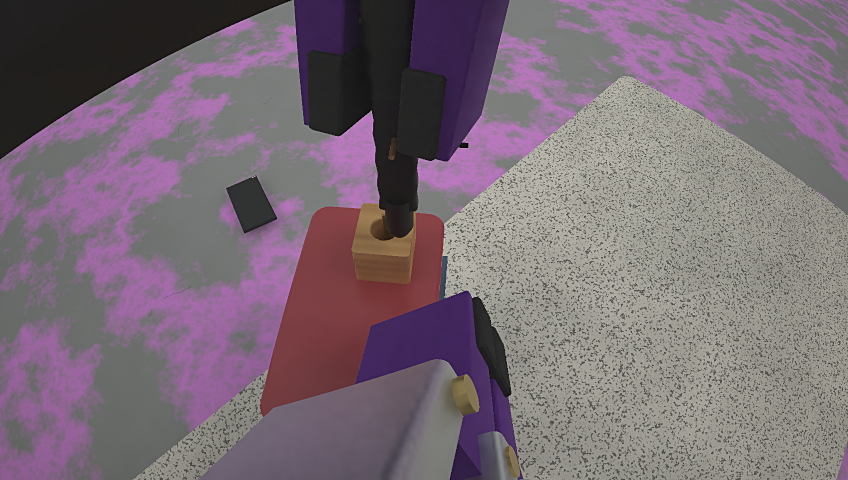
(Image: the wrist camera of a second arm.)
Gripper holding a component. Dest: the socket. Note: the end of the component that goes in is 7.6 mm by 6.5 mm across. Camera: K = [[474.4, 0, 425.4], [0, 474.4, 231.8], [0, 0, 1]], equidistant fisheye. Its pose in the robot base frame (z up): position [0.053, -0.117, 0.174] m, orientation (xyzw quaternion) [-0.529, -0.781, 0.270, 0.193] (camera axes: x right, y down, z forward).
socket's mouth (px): [384, 228]
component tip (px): [399, 231]
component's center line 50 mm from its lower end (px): [393, 43]
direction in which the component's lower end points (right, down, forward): [-0.02, 0.63, 0.78]

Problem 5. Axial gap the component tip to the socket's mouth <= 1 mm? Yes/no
no
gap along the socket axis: 7 mm
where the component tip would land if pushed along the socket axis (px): [400, 247]

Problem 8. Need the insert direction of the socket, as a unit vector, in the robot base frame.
[0.00, 0.00, -1.00]

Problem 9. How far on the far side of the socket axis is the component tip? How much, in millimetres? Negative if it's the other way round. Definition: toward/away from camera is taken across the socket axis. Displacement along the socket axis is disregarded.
-7

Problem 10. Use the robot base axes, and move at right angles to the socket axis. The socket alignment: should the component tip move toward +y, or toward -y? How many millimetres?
-y, 6 mm

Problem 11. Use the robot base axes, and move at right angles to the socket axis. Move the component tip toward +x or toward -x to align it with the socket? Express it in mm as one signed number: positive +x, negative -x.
-4

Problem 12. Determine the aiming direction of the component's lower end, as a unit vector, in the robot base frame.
[0.00, 0.00, -1.00]

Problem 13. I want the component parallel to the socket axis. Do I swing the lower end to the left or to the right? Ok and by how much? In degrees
0°

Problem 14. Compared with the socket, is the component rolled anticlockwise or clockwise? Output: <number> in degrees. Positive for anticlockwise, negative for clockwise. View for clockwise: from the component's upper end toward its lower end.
1
